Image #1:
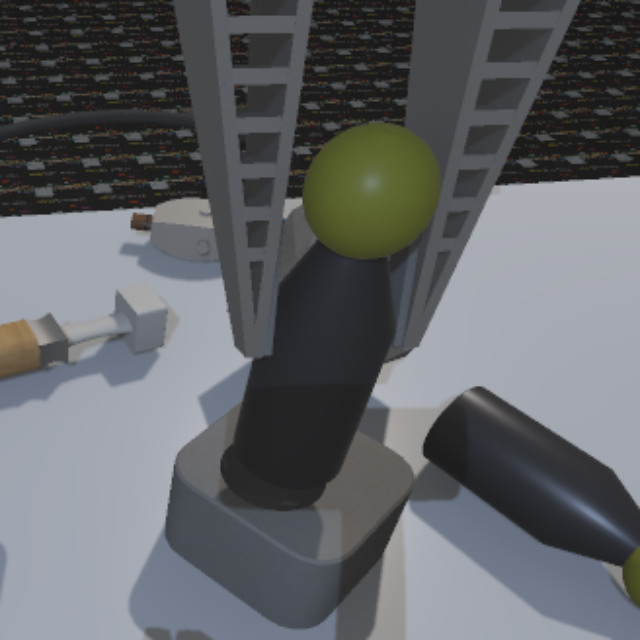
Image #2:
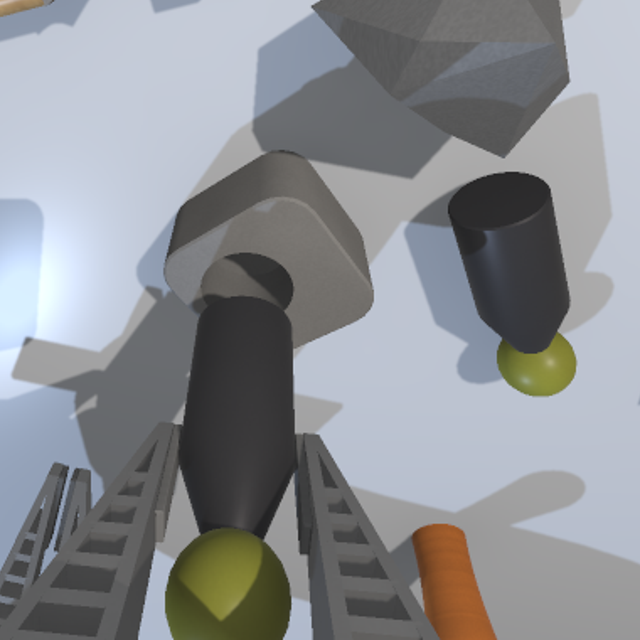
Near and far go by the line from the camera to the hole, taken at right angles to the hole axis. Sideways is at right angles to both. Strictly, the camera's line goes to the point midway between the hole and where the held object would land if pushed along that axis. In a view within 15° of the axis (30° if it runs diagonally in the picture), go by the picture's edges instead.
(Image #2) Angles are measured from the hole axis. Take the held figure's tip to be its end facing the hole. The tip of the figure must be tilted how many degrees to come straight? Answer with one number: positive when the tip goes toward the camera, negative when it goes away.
-3°
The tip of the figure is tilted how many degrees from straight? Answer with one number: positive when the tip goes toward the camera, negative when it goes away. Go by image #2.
+3°
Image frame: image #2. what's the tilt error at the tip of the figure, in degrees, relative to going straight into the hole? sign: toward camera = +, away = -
+3°
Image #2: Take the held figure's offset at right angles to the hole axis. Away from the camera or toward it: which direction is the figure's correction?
Toward the camera.
